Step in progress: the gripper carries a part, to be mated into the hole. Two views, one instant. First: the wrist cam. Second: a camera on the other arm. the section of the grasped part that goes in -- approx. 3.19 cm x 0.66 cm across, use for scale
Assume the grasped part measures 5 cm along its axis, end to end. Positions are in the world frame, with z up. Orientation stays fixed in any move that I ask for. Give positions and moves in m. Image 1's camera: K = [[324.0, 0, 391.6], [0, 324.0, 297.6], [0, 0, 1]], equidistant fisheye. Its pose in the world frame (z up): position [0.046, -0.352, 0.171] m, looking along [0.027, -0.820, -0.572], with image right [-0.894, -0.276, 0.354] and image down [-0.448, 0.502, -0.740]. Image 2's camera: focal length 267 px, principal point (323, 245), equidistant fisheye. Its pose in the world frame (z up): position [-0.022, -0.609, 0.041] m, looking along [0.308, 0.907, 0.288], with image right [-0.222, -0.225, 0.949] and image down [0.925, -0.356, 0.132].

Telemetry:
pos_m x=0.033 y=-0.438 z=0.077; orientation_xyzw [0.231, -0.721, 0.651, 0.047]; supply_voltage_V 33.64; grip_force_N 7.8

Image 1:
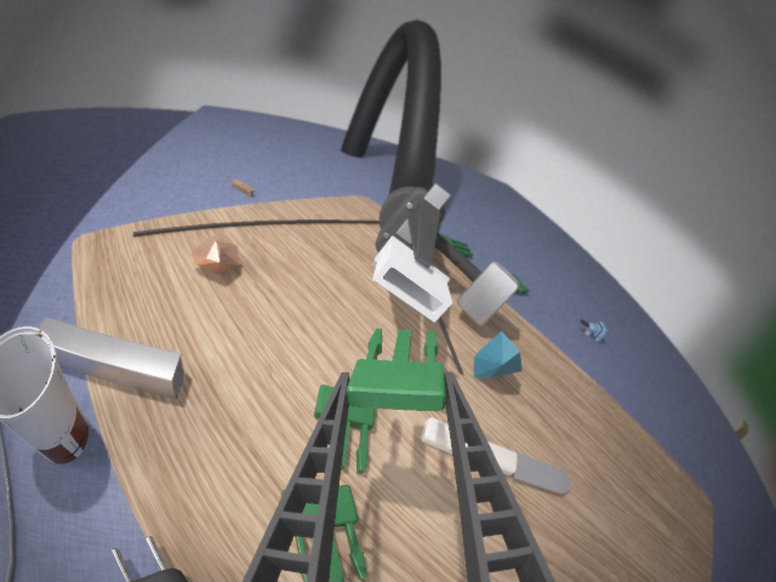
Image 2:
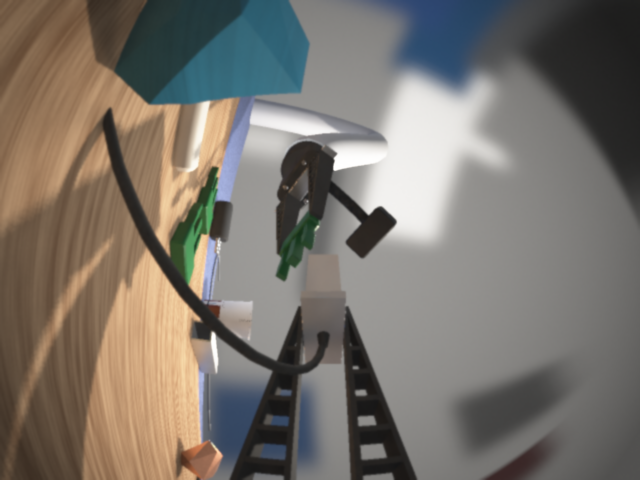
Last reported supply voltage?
33.64 V

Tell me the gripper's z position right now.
0.077

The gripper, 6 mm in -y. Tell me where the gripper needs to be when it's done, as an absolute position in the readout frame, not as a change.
x=0.033 y=-0.444 z=0.077
